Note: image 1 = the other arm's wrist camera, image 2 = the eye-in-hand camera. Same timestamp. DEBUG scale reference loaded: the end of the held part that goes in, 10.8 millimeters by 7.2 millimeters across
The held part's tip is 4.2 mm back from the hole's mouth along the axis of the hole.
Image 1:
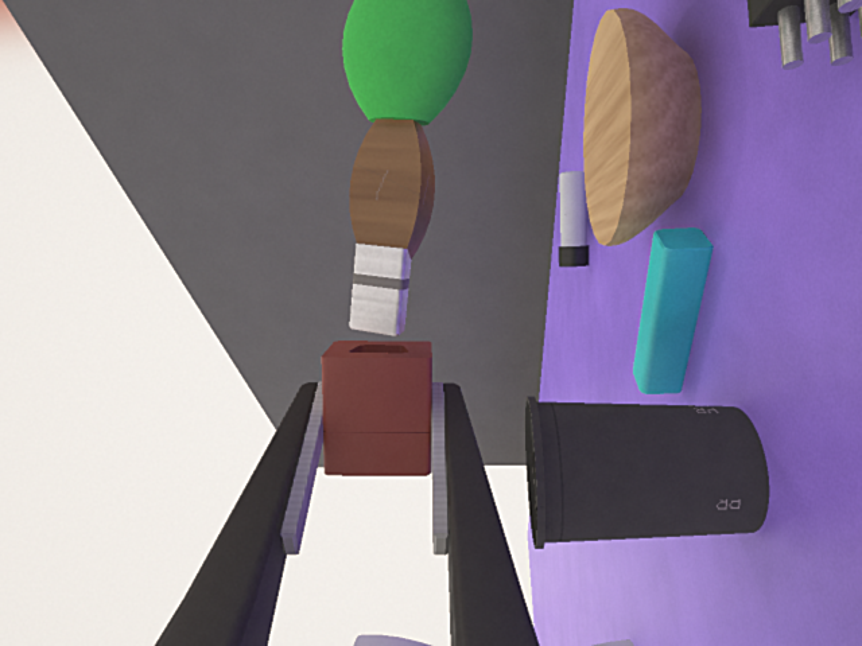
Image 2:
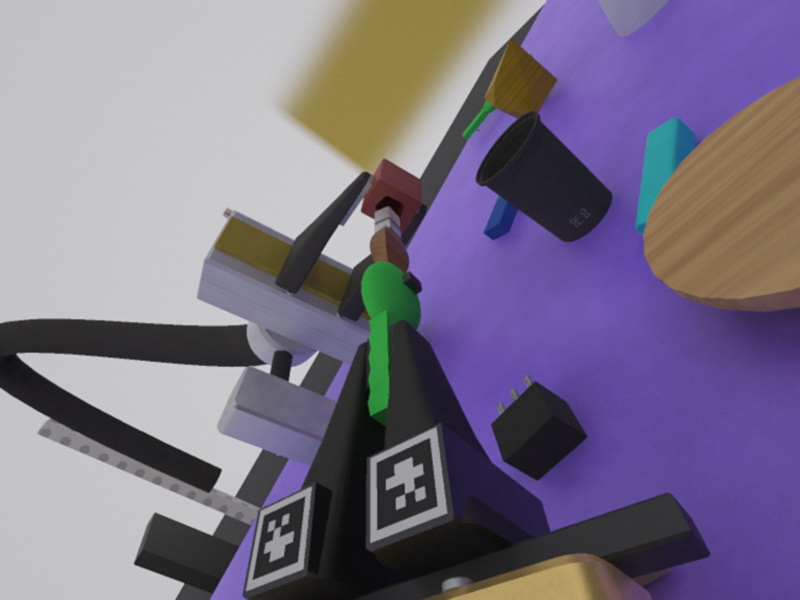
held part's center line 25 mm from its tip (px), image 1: (391, 204)

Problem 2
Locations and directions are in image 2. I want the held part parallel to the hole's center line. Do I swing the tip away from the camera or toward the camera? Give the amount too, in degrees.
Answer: away, 1°
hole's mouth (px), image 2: (390, 207)
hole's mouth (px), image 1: (380, 348)
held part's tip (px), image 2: (388, 216)

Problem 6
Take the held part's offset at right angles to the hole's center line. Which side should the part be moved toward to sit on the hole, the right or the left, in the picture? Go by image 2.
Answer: right

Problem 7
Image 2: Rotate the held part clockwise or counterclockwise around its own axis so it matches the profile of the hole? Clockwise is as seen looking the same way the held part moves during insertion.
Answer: counterclockwise
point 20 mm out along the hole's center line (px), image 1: (379, 251)
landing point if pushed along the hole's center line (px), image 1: (380, 351)
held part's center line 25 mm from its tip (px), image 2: (389, 249)

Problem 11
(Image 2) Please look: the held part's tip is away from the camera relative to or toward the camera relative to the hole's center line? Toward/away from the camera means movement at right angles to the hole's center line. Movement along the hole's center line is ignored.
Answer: away

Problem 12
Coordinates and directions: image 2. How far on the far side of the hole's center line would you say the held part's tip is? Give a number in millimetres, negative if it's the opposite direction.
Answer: 2.3
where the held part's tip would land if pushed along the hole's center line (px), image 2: (388, 212)
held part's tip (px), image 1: (379, 330)

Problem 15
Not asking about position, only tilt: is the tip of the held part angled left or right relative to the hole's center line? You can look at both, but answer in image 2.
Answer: left
